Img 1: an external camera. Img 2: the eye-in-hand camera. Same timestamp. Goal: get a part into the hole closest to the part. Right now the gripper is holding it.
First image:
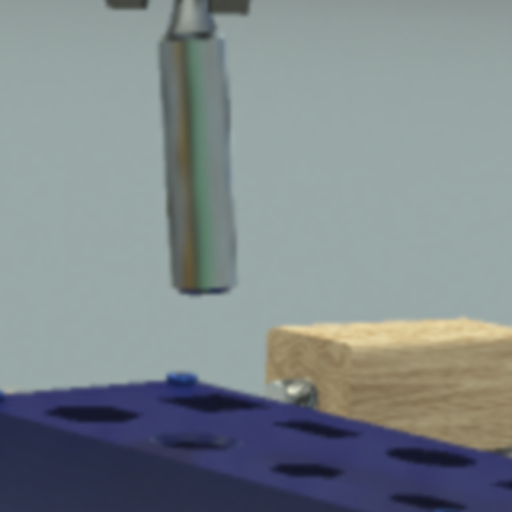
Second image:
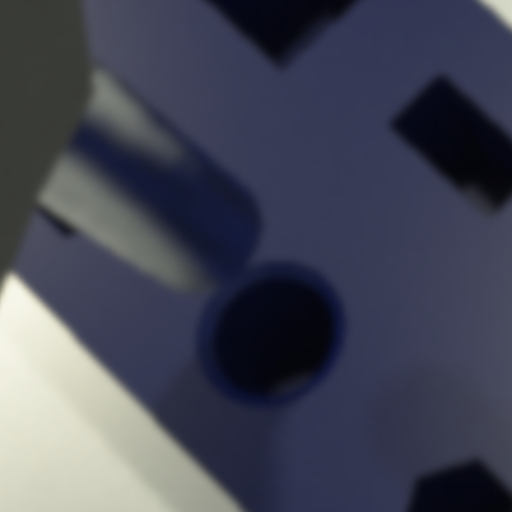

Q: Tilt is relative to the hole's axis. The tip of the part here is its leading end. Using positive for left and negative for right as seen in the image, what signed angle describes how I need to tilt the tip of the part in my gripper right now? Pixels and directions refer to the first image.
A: 5.6°
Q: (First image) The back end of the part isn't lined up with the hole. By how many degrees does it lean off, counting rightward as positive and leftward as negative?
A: -5.6°
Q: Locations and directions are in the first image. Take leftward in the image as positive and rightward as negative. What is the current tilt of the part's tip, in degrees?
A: -5.6°
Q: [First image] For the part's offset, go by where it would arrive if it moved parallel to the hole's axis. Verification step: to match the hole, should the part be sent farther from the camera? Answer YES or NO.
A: NO
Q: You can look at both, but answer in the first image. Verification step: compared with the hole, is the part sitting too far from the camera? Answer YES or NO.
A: YES
